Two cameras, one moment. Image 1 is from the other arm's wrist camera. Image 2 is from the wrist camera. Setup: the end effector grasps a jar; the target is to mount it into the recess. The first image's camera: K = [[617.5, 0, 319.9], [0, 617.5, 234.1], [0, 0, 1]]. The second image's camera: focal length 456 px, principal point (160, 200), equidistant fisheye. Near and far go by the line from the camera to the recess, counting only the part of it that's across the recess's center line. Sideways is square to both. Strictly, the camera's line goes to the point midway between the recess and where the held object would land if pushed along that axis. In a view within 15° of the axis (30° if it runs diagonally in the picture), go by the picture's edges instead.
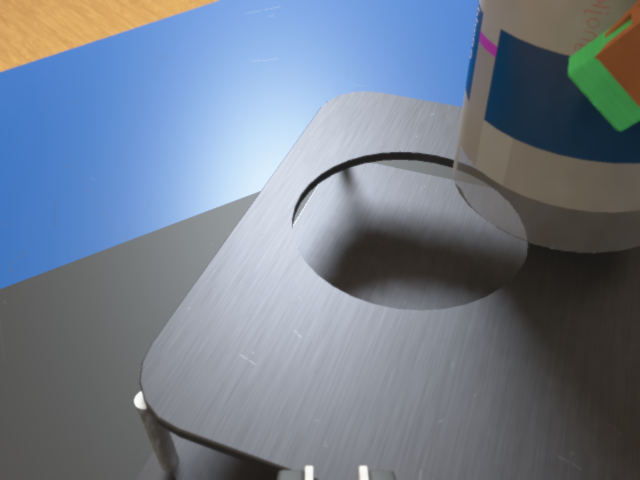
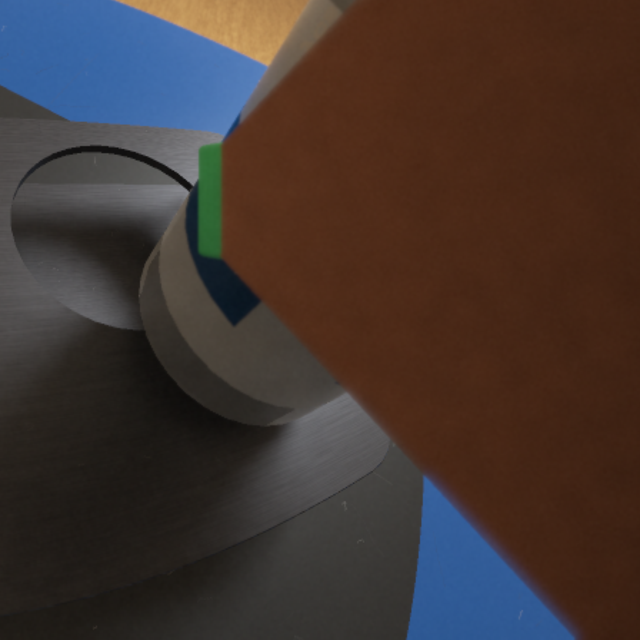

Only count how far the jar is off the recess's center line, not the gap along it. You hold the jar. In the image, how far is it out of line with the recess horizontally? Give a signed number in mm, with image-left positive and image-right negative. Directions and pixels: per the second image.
-41.7 mm

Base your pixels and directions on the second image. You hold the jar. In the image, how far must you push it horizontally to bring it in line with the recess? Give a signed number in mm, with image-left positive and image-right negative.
+41.7 mm

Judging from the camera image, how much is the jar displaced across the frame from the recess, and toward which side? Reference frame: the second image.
41.7 mm toward the right

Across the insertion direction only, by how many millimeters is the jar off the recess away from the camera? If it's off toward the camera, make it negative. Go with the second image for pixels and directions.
-9.0 mm

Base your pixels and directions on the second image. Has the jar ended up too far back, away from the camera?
No

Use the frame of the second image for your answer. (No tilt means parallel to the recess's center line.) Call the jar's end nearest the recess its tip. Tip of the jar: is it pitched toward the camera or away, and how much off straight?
Toward, 2°

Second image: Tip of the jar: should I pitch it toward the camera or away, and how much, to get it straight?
Away, 2°

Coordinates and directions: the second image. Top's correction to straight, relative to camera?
2° toward the camera.
